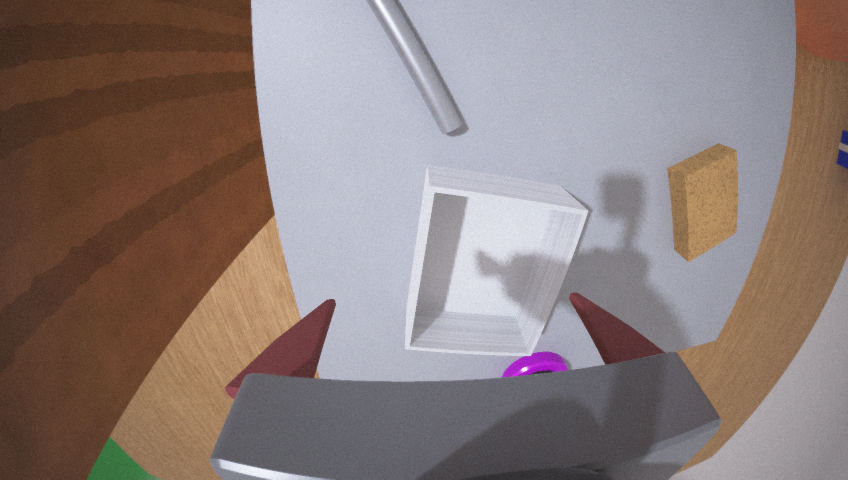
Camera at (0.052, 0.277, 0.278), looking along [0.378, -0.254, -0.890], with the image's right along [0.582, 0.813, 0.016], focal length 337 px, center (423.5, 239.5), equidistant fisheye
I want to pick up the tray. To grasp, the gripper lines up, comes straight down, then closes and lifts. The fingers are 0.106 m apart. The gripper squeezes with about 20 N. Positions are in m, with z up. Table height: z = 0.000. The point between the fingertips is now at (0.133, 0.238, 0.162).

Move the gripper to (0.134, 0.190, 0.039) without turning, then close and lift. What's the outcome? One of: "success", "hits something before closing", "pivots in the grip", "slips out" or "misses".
success

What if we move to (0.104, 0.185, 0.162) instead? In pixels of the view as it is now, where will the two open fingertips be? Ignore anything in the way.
(224, 308) and (439, 313)

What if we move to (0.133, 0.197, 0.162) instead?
(279, 337) and (494, 339)

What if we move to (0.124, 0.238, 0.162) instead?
(321, 288) and (562, 283)

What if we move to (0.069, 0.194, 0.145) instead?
(202, 232) and (409, 228)

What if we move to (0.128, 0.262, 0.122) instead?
(379, 225) and (575, 223)

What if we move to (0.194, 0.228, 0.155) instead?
(402, 372) and (582, 360)

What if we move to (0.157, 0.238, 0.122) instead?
(378, 286) and (558, 281)

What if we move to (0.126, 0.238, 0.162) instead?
(324, 291) and (564, 286)
